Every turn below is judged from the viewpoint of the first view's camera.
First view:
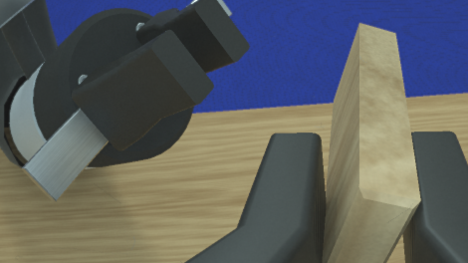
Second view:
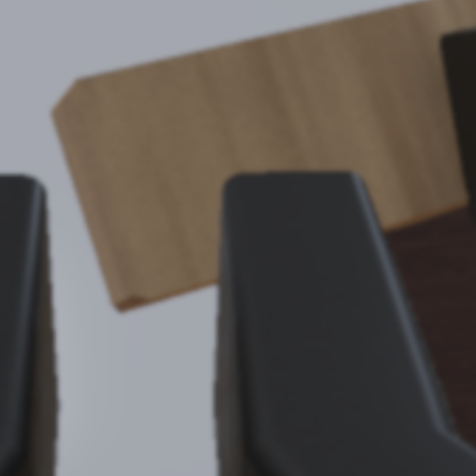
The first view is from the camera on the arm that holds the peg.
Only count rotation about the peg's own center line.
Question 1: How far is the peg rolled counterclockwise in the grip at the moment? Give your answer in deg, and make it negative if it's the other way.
-18

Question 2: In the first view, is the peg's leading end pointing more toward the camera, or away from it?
Away
